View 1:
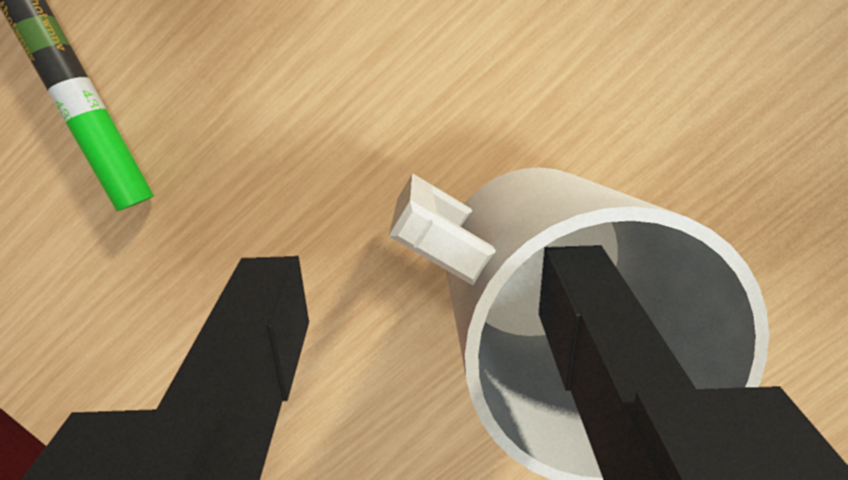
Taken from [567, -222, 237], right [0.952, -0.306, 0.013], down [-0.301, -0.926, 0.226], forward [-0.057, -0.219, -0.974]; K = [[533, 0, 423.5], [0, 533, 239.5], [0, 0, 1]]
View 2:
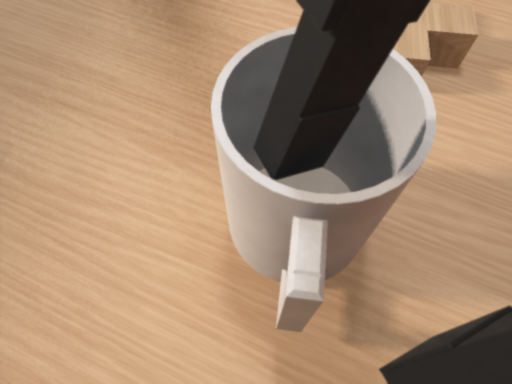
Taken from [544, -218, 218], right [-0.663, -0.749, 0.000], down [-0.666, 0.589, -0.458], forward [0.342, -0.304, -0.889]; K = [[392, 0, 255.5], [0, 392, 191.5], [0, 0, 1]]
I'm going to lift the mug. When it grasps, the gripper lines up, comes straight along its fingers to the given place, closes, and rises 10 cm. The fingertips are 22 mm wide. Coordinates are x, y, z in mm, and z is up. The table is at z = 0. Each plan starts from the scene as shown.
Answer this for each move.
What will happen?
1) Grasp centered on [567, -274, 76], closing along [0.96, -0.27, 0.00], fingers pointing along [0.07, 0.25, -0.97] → It's held firmly, and lifts cleanly.
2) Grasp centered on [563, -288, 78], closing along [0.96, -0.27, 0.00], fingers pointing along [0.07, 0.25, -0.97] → It's held firmly, and lifts cleanly.
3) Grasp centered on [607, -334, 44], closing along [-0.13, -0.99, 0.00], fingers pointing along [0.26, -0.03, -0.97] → It's held firmly, and lifts cleanly.
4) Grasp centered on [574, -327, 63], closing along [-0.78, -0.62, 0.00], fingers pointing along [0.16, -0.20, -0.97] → It's held firmly, and lifts cleanly.
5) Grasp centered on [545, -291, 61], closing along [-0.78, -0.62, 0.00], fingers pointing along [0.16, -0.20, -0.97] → A finger hits the mug on the way in.
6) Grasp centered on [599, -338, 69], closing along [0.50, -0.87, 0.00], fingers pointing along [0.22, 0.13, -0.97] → A finger hits the mug on the way in.
